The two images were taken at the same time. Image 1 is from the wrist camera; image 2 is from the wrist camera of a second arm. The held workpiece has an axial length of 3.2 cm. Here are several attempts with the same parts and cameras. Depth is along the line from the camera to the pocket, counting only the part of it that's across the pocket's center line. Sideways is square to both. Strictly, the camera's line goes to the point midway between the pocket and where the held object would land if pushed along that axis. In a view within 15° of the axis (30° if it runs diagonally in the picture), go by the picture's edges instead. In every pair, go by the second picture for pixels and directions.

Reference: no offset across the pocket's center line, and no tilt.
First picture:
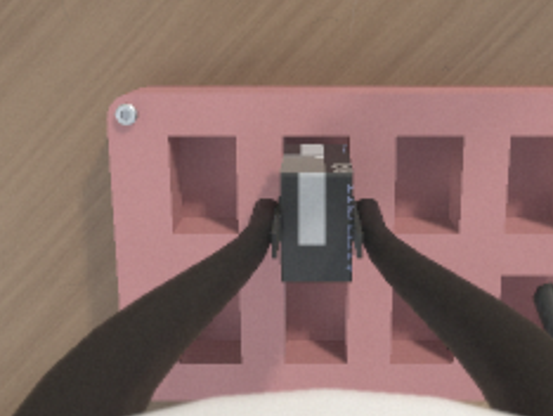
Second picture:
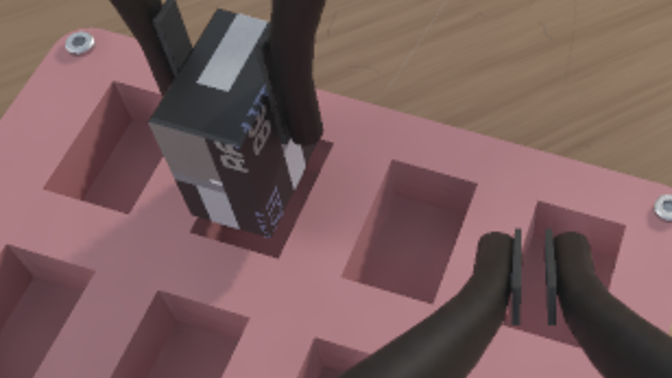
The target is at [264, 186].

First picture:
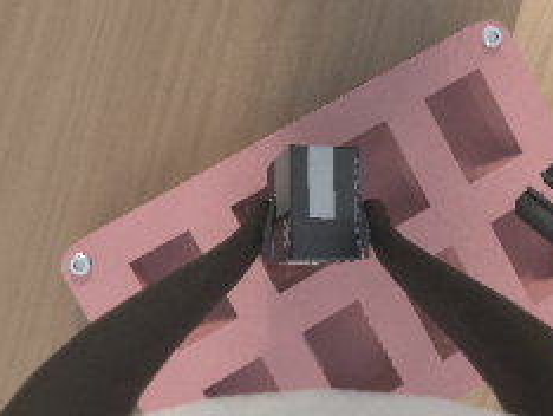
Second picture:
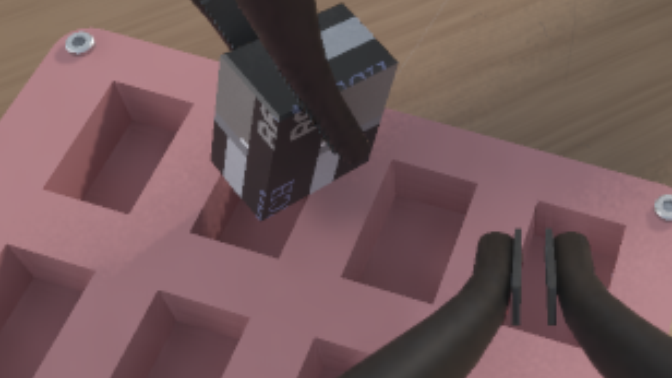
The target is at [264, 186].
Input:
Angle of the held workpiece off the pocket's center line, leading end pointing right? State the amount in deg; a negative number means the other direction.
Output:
-14
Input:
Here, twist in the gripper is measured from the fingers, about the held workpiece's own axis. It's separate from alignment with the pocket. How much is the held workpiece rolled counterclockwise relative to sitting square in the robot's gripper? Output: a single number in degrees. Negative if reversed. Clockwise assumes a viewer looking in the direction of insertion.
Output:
1
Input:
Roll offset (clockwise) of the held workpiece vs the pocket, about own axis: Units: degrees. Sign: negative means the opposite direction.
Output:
30
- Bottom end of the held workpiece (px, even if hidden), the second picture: [291, 162]
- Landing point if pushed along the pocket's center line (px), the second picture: [295, 178]

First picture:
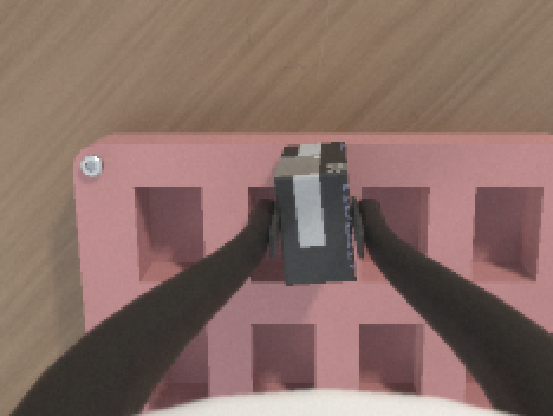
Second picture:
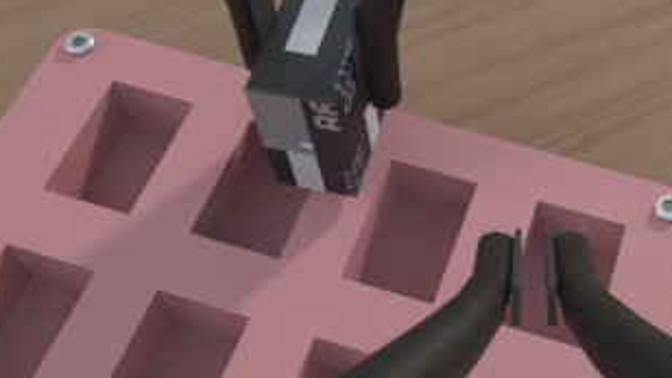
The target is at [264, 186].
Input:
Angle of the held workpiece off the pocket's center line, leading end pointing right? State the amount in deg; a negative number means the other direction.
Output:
2
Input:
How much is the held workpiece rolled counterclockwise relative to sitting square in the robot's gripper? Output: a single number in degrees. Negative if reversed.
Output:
5
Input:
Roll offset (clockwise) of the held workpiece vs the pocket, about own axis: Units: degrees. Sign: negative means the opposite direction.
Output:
-5
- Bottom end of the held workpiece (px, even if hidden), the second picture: [336, 138]
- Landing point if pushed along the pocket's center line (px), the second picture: [337, 144]
